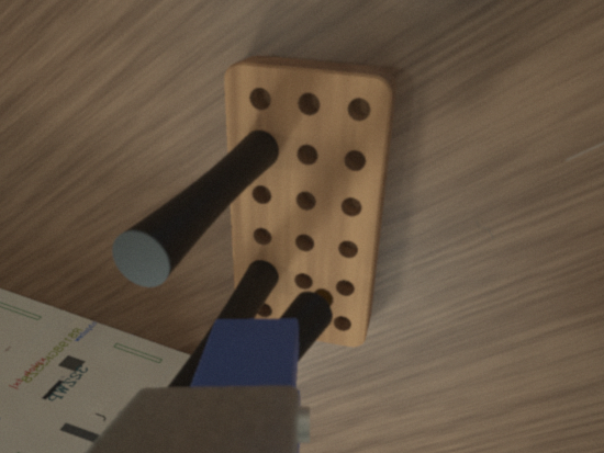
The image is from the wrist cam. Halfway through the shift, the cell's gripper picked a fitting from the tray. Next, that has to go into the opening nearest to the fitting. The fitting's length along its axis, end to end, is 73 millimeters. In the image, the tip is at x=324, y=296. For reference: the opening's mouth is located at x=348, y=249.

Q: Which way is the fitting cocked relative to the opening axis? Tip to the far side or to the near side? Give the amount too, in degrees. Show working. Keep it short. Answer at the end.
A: If it were straight, the fitting would be seen about 37° from end-on
It's seen about 44° from end-on
Its tail end leans 44 - 37 = 7° to the far side, so its tip points to the near side
Final answer: near side, 7°
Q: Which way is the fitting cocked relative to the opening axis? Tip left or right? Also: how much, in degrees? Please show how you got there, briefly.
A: Tip at x=324, y=296
10 mm back along its center line: x=306, y=318
If it were straight, that would be at x=315, y=318
The difference has a component of 8.4 px left
At about 3.9 px/mm, that's 8.4 / 3.9 = 2.2 mm
Its tail end leans asin(2.2 / 10) = 13° that way, so its tip points right
Final answer: right, 13°
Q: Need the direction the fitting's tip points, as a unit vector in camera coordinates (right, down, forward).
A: [0.42, -0.45, 0.79]
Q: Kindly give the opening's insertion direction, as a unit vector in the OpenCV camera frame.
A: [0.20, -0.45, 0.87]
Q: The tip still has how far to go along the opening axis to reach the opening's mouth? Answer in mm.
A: 27.2 mm
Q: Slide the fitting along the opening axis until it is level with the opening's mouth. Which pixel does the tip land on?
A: x=342, y=249
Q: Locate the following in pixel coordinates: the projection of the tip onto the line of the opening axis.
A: x=330, y=297
